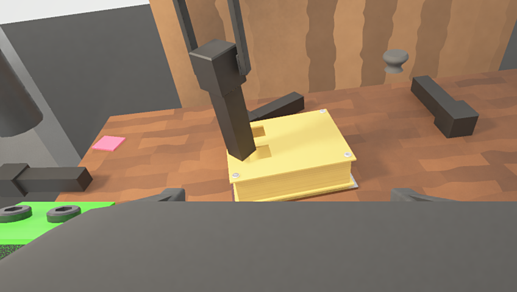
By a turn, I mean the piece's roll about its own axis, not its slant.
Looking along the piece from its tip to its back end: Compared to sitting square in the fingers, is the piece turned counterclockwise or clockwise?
Counterclockwise
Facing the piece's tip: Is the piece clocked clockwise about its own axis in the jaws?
No
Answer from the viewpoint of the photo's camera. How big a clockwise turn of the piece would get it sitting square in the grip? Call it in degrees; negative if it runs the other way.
-25
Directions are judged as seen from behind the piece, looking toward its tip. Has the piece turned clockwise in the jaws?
Yes
